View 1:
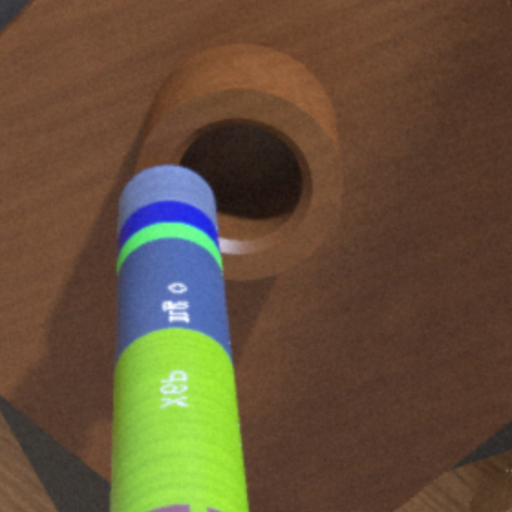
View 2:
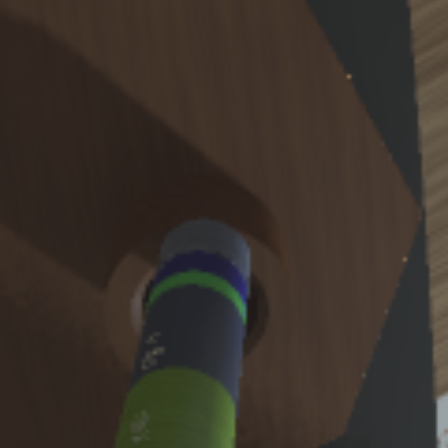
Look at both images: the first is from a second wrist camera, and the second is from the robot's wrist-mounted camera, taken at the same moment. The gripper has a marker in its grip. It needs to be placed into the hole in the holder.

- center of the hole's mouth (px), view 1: (238, 187)
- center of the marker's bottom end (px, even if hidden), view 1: (167, 205)
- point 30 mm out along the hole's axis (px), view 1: (234, 262)
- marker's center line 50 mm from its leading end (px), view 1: (173, 371)
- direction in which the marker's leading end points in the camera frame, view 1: [-0.11, -0.48, 0.87]
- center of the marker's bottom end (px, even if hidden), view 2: (205, 257)
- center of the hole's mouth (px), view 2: (200, 313)
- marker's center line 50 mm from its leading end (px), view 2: (180, 409)
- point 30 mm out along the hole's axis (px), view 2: (203, 389)
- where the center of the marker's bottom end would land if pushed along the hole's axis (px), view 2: (204, 251)
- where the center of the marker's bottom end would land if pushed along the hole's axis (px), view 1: (168, 199)
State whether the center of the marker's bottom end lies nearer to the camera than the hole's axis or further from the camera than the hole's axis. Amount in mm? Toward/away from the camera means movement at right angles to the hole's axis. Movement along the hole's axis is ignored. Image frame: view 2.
nearer, 12.8 mm
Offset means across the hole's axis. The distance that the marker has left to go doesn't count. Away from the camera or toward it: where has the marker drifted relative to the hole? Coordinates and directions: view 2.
Toward it
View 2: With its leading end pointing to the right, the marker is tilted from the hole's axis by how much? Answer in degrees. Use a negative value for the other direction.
6
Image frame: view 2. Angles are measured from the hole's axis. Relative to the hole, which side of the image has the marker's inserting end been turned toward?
Right
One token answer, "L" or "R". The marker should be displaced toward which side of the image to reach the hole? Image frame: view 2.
L
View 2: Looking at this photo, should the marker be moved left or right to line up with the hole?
It should be moved left.
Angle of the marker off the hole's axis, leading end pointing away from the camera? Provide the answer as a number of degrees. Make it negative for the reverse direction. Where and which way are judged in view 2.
-4
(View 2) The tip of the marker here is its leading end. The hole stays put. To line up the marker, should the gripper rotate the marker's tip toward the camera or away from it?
Rotate the tip 4° away from the camera.
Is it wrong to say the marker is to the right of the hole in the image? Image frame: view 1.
Yes
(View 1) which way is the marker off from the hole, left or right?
left
